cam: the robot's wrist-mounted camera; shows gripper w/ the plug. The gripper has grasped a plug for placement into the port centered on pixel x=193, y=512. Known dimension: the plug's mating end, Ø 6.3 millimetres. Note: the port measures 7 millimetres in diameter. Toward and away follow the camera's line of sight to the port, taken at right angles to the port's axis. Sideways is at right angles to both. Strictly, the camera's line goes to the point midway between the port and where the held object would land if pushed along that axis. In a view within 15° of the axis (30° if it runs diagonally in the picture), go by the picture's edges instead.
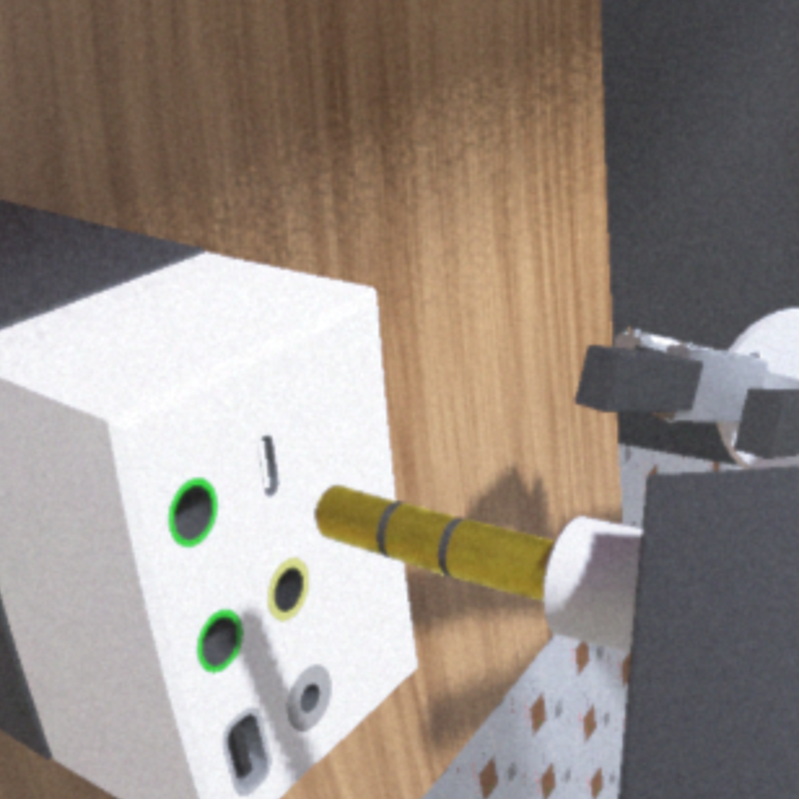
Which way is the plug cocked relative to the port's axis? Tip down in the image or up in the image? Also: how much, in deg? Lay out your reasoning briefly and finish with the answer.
Tip at x=326, y=509
30 mm back along its center line: x=572, y=576
If it were straight, that would be at x=570, y=578
The difference has a component of 2.5 px up in the image
At about 9.86 px/mm, that's 2.5 / 9.86 = 0.3 mm
Its tail end leans asin(0.3 / 30) = 1° that way, so its tip points down in the image
So: 1 degree down
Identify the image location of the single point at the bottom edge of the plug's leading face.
x=320, y=528
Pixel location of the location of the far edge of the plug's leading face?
x=336, y=513
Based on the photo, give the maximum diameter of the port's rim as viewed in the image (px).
57
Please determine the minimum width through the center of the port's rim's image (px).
38
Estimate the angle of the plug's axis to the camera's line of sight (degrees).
56
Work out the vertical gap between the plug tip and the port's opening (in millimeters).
20.5
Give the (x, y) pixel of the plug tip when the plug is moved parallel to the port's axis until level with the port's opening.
x=193, y=463
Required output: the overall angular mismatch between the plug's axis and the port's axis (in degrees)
1
